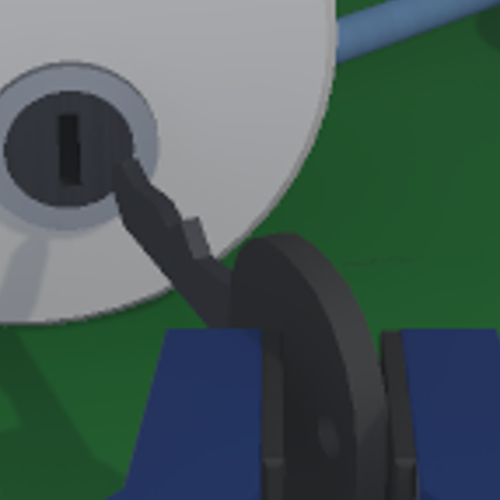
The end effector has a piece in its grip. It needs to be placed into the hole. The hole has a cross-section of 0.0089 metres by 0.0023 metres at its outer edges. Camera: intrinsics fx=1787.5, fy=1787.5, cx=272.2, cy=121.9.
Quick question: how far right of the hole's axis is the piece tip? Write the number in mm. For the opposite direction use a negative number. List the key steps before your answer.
Leading end at [120, 176], hole at [69, 150]
Gap along the axis ≈ 8.5 mm
Pushed straight in, it lands at [114, 144]
Its miss has a component of 45.5 px right
Scale that way ≈ 8.96 px/mm
Offset = 45.5 / 8.96 = 5.1 mm
Final answer: 5.1

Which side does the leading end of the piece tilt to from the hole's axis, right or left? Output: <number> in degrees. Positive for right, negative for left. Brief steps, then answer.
Leading end at [120, 176]
50 mm back along its center line: [324, 409]
If it were straight, that would be at [166, 438]
The difference has a component of 161.8 px right
At about 11.92 px/mm, that's 161.8 / 11.92 = 13.6 mm
Its tail end leans asin(13.6 / 50) = 16° that way, so its leading end points left
Final answer: -16

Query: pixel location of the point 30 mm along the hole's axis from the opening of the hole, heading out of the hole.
[85, 280]
